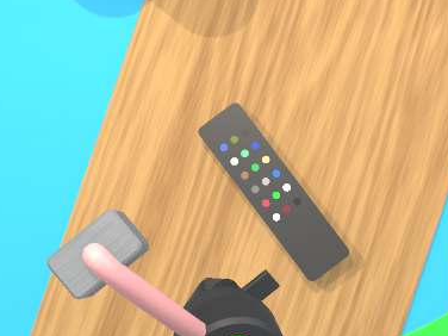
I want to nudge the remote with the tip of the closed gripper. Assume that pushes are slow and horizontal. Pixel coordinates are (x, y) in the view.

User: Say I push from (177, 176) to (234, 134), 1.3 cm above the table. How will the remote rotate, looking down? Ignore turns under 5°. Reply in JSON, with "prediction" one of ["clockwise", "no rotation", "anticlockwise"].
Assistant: {"prediction": "clockwise"}
